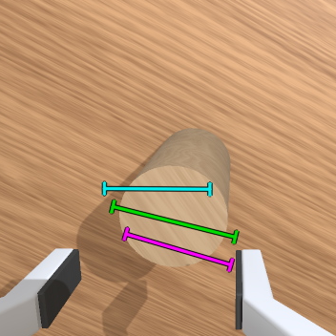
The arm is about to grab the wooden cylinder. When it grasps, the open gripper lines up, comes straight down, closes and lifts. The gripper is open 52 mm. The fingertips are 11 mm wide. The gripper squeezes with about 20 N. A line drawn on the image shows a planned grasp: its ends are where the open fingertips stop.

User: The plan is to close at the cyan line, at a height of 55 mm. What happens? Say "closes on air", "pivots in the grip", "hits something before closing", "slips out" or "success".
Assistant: hits something before closing
